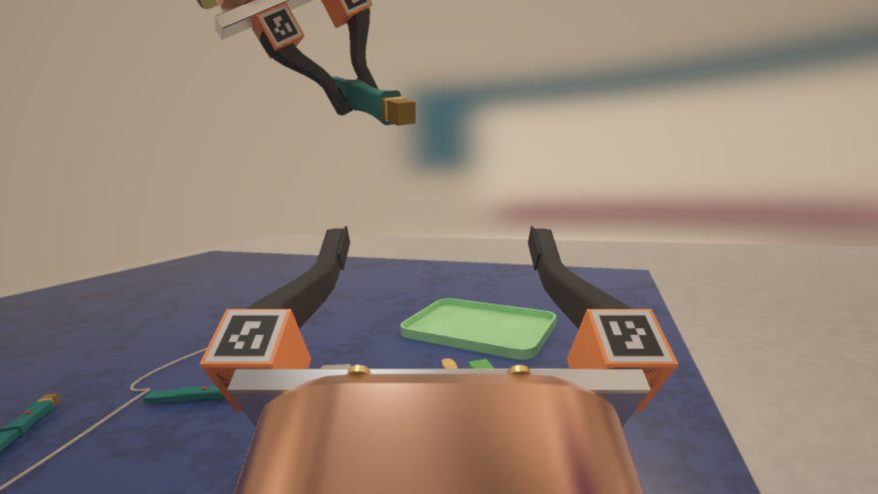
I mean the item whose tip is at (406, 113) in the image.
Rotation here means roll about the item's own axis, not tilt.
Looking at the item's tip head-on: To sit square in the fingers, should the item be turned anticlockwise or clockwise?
anticlockwise

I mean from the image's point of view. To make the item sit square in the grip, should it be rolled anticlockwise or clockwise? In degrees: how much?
21° anticlockwise

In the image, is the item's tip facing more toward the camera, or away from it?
toward

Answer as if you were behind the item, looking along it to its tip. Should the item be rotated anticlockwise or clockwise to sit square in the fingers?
clockwise
